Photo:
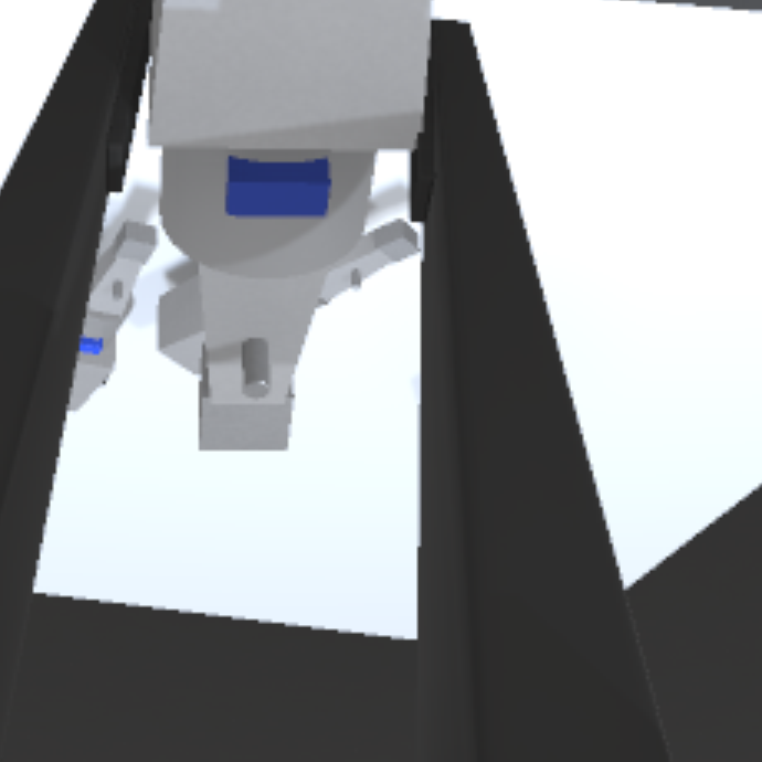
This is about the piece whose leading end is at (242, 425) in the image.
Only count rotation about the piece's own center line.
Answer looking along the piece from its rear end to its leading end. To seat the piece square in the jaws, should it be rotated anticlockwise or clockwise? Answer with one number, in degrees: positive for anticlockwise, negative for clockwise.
-7
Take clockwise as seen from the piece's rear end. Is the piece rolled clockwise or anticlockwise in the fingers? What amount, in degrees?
anticlockwise, 7°
